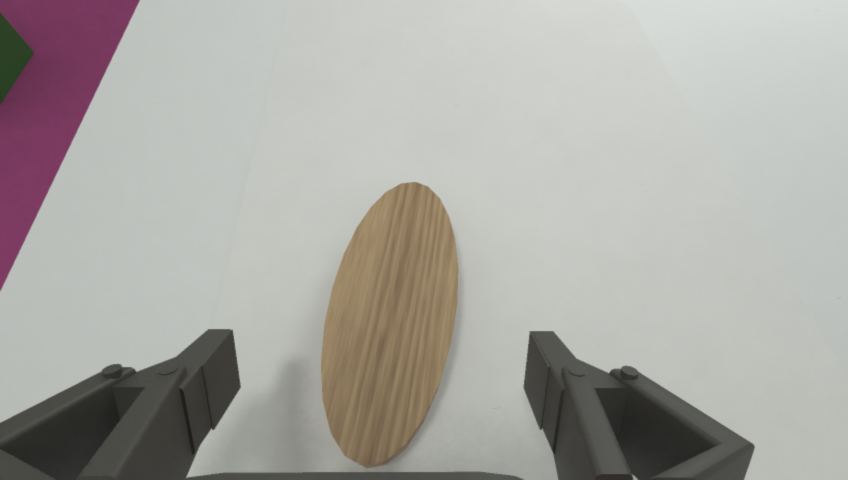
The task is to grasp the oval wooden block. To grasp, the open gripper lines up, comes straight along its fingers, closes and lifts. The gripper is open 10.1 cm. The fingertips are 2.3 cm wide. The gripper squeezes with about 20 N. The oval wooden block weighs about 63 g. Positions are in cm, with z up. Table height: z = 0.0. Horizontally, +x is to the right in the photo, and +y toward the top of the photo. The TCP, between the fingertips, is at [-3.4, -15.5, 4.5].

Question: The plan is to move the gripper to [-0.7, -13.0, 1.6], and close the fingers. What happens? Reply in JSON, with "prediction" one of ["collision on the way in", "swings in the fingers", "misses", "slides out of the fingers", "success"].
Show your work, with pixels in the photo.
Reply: Open fingertips: [335, 320] and [561, 321]
Their height above the table: 1.6 cm
Way in: a finger hits the oval wooden block at [326, 365].
Answer: {"prediction": "collision on the way in"}
